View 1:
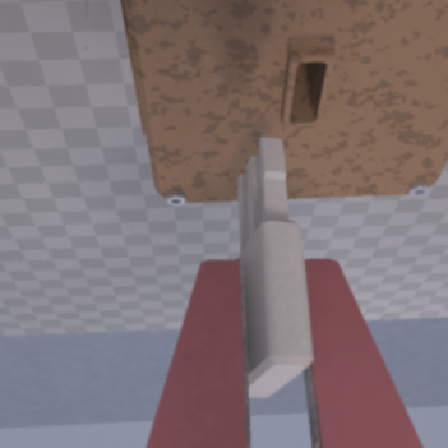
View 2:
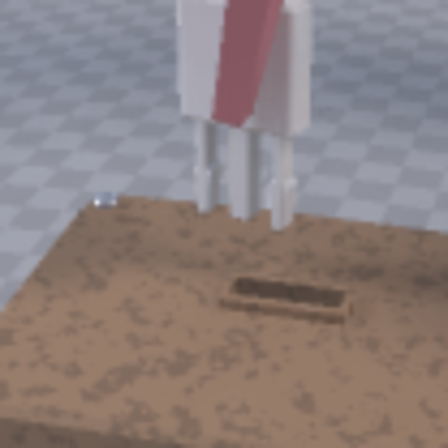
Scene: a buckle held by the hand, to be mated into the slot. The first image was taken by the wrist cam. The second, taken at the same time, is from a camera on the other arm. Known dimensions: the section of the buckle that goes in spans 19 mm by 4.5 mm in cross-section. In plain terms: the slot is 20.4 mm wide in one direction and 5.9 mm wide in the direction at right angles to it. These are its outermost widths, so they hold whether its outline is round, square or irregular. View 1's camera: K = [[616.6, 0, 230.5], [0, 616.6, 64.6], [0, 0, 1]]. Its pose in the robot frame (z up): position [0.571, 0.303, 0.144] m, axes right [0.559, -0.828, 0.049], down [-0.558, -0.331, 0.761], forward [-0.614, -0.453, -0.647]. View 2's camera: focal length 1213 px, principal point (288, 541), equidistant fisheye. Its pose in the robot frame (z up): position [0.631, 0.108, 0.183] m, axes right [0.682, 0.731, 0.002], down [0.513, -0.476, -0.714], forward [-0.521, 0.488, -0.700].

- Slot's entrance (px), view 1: (307, 94)
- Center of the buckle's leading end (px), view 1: (259, 160)
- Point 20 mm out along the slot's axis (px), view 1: (321, 180)
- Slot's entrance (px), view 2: (287, 292)
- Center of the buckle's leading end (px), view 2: (245, 215)
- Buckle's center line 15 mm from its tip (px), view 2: (244, 140)
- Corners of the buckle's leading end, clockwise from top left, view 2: (198, 210), (210, 200), (292, 220), (280, 230)
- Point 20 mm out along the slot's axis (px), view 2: (287, 192)
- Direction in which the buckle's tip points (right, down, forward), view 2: [-0.01, 0.74, 0.68]
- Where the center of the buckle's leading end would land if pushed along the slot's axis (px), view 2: (245, 256)
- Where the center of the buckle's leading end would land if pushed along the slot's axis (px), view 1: (256, 124)

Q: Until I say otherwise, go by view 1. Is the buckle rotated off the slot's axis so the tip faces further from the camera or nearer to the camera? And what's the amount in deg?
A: 0°

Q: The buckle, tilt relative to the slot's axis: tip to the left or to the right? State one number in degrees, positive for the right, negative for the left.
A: 2

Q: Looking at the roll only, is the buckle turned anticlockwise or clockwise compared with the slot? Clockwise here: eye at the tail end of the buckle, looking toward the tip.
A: Clockwise

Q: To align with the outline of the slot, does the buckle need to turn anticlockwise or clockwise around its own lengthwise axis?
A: Anticlockwise

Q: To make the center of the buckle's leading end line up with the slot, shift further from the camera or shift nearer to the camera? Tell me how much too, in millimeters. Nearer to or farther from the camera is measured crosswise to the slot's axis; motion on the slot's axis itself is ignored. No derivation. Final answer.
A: Nearer, 8.7 mm

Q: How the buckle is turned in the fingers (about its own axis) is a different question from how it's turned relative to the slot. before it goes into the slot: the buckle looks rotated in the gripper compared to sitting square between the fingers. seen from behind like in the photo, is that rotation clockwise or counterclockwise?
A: clockwise
